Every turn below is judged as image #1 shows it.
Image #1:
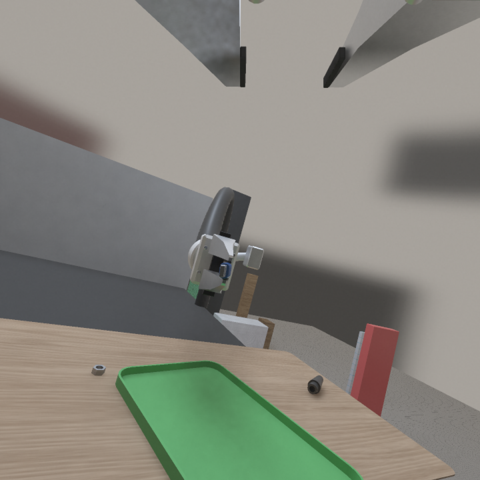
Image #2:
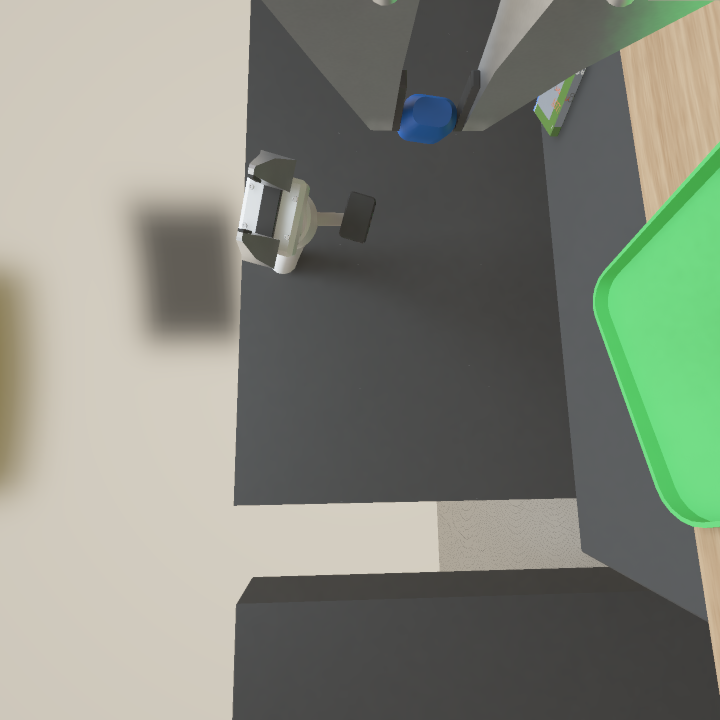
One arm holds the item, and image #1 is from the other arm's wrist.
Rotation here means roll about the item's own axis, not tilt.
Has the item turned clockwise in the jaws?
No

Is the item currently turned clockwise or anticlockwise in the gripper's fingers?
Anticlockwise

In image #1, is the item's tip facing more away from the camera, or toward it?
Toward
